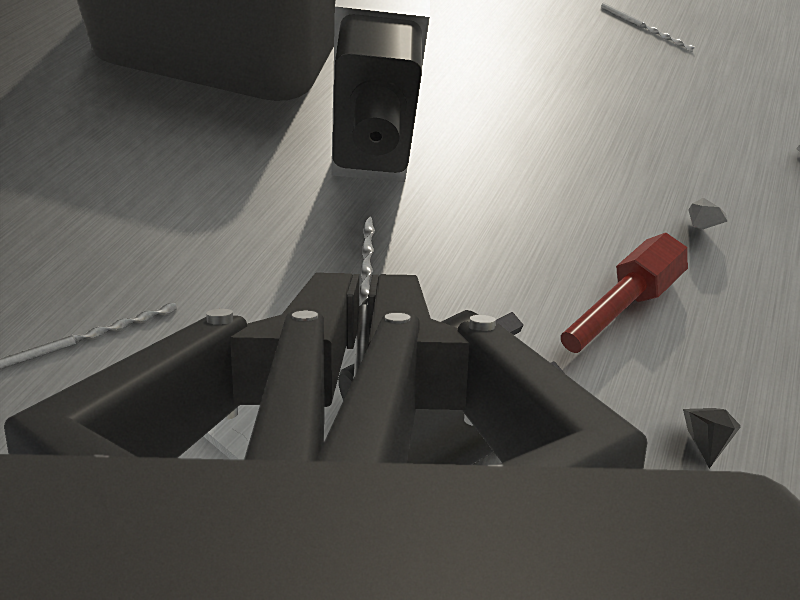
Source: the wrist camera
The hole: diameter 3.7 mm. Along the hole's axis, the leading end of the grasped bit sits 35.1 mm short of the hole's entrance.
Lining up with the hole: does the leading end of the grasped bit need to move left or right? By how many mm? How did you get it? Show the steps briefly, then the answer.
Leading end at (369, 220), hole at (375, 137)
Gap along the axis ≈ 35.1 mm
Pushed straight in, it lands at (375, 139)
Its miss has a component of 0.8 px left
Scale that way ≈ 3.19 px/mm
Offset = 0.8 / 3.19 = 0.3 mm
Final answer: 0.3 mm right
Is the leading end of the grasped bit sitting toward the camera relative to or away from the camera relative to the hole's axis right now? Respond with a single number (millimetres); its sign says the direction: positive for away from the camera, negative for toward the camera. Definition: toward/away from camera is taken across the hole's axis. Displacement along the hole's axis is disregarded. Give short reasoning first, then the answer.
Leading end at (369, 220), hole at (375, 137)
Gap along the axis ≈ 35.1 mm
Pushed straight in, it lands at (375, 139)
Its miss has a component of 2.1 px away from the camera
Scale that way ≈ 2.54 px/mm
Offset = 2.1 / 2.54 = 0.8 mm
Final answer: 0.8
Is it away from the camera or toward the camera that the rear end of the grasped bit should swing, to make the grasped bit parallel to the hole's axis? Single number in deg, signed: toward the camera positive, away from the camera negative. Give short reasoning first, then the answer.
Leading end at (369, 220)
30 mm back along its center line: (365, 300)
If it were straight, that would be at (364, 307)
The difference has a component of 7.0 px toward the camera
At about 2.33 px/mm, that's 7.0 / 2.33 = 3.0 mm
Its rear end leans asin(3.0 / 30) = 6° that way, so its leading end points away from the camera
Final answer: -6
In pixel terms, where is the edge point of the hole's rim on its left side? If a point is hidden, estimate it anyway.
(369, 136)
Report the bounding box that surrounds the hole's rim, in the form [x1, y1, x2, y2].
[369, 132, 381, 141]
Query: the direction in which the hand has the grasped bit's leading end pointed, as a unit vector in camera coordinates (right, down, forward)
[0.01, -0.74, 0.67]
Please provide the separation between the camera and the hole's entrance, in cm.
20.3 cm
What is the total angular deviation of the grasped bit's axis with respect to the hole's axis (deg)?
6
